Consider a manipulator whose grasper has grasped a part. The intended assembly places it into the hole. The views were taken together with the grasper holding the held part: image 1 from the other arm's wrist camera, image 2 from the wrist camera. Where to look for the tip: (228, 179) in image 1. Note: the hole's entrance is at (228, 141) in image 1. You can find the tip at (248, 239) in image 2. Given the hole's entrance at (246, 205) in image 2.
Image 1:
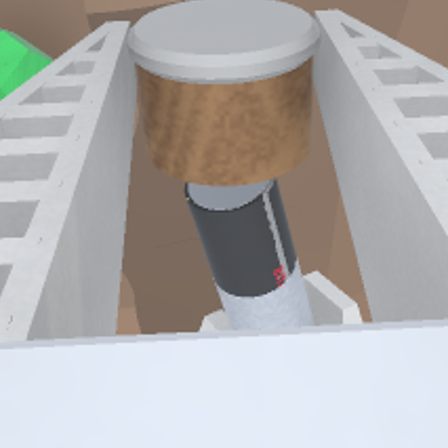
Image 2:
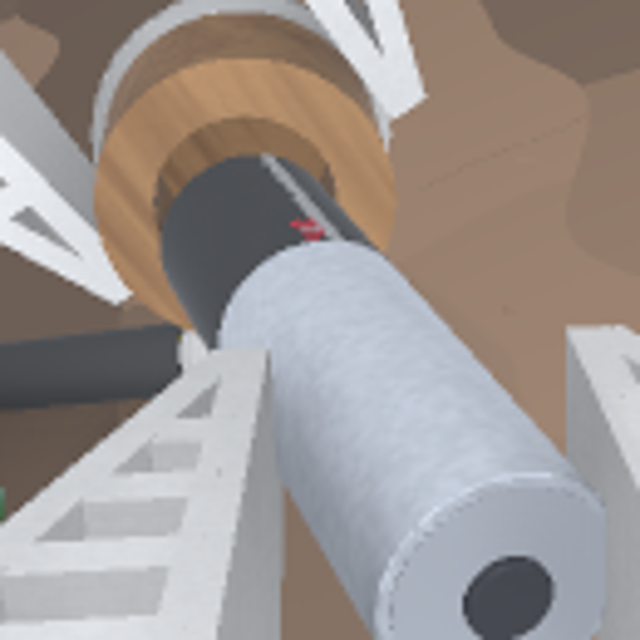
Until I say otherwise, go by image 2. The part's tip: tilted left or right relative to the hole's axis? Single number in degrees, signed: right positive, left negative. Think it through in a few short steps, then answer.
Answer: Tip at (248, 239)
50 mm back along its center line: (425, 483)
If it were straight, that would be at (263, 494)
The difference has a component of 163.1 px right
At about 13.45 px/mm, that's 163.1 / 13.45 = 12.1 mm
Its back end leans asin(12.1 / 50) = 14° that way, so its tip points left
=> -14
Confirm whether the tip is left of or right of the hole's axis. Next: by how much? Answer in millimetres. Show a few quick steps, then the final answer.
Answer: Tip at (248, 239), hole at (246, 205)
Gap along the axis ≈ 8.6 mm
Pushed straight in, it lands at (246, 209)
Its miss has a component of 0.0 px right
Scale that way ≈ 9.49 px/mm
Offset = 0.0 / 9.49 = 0.0 mm
=> 0.0 mm
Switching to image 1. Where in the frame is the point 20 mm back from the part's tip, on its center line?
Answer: (250, 251)
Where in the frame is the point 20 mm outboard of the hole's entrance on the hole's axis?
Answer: (232, 229)
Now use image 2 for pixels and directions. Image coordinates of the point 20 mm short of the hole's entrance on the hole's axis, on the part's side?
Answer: (250, 280)
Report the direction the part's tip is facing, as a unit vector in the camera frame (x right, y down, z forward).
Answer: [-0.34, -0.45, 0.83]
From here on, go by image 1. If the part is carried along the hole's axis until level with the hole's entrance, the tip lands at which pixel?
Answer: (226, 140)
